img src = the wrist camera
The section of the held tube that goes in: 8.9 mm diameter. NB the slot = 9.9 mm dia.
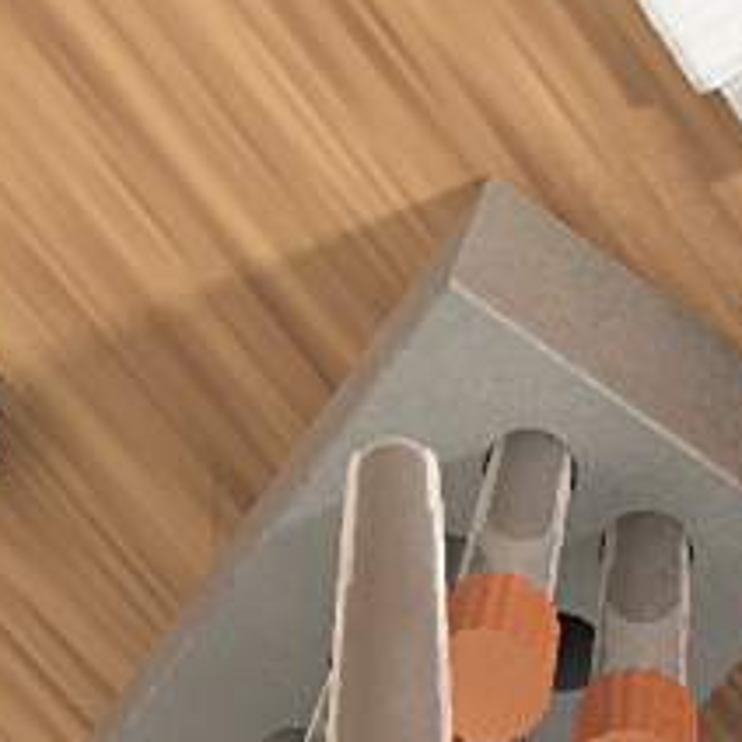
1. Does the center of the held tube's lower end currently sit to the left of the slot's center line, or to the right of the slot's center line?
Left
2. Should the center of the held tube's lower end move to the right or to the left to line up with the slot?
Right
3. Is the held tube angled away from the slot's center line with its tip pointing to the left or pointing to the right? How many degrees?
8° left
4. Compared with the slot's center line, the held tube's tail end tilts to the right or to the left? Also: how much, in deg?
8° right
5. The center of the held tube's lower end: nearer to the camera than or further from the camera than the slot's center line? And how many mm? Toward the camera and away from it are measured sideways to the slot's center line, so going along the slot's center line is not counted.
26 mm nearer
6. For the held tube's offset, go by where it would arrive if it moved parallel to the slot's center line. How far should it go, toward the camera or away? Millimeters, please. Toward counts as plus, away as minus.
-26 mm
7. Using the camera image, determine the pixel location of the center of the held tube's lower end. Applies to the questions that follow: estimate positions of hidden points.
[393, 474]
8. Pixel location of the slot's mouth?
[561, 652]
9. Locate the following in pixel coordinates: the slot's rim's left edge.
[517, 642]
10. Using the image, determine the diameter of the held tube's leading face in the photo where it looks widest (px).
85
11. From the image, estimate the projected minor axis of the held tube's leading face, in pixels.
78
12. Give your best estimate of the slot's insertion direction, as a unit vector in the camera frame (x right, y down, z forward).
[0.15, -0.42, 0.90]
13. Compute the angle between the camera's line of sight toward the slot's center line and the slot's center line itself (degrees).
28
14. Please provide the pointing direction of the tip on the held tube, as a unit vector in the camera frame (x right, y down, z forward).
[0.01, -0.43, 0.91]
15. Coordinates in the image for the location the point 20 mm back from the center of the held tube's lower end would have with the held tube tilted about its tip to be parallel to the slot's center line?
[359, 563]
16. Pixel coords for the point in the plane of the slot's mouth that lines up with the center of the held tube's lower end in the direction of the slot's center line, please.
[424, 394]
